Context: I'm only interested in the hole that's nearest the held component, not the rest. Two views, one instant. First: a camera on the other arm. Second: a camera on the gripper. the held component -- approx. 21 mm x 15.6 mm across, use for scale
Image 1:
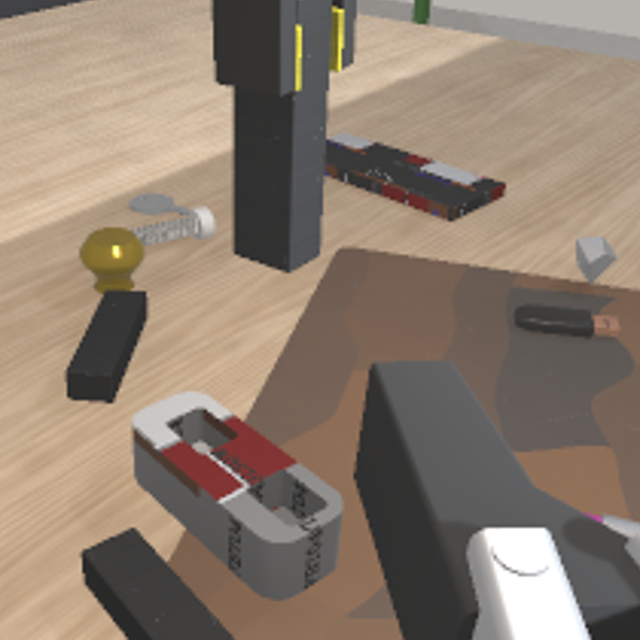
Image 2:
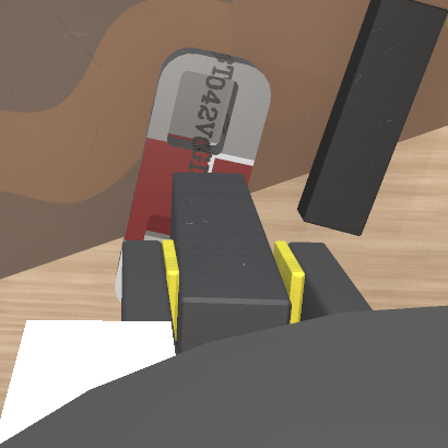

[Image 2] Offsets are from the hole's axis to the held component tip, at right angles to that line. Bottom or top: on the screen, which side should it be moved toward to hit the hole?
top

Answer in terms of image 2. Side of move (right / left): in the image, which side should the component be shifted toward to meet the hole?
Right

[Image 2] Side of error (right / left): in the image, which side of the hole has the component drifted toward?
Left

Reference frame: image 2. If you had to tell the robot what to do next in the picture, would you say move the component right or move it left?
I'd say move it right.

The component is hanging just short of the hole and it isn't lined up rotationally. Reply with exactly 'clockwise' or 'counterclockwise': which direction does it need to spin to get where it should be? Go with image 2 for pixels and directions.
clockwise

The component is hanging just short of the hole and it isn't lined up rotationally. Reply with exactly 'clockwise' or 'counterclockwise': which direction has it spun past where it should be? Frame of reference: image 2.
counterclockwise

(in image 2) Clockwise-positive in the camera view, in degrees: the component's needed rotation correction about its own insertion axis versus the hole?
11°
